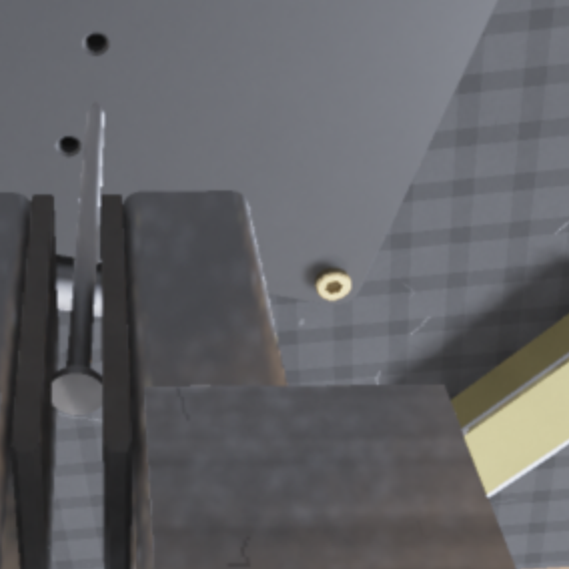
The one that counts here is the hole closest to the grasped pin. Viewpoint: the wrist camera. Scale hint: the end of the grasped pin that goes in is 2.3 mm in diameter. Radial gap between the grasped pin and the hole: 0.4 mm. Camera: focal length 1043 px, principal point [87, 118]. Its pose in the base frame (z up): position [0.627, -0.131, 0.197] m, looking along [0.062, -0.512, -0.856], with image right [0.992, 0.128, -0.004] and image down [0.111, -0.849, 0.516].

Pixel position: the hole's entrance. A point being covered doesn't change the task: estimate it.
[95, 43]

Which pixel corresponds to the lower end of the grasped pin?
[96, 102]

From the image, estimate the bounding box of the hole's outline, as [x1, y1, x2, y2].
[85, 34, 106, 53]

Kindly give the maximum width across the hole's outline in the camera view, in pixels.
21

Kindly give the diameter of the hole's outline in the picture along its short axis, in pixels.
19

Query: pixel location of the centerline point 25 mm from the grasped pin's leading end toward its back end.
[88, 214]

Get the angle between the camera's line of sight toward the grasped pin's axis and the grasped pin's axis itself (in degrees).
30

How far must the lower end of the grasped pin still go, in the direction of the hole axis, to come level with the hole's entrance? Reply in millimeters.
17 mm

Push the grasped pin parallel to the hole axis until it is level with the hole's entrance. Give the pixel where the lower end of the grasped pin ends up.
[95, 42]

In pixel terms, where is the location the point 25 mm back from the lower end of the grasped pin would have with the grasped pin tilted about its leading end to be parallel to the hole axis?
[96, 214]

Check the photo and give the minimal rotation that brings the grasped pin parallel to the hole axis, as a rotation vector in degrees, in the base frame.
[0, 2, 0]

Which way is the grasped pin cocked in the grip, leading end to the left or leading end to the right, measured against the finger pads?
Right

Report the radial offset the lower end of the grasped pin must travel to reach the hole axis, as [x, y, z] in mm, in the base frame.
[0.0, -0.2, 0.0]

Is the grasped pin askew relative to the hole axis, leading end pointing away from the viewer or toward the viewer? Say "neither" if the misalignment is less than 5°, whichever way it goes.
neither

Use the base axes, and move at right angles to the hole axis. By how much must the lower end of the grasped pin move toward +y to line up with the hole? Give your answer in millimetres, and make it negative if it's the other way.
0

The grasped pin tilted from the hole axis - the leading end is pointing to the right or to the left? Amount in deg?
2° right

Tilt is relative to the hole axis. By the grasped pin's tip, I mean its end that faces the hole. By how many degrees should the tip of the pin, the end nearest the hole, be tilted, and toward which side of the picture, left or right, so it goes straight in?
2° to the left

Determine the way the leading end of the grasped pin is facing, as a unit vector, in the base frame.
[0.04, 0.00, -1.00]

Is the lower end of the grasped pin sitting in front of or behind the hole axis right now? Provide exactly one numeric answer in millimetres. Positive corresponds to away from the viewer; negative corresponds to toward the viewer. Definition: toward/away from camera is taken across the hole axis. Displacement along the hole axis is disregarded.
0

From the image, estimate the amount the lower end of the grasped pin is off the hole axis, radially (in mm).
0

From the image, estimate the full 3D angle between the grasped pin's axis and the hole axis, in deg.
2
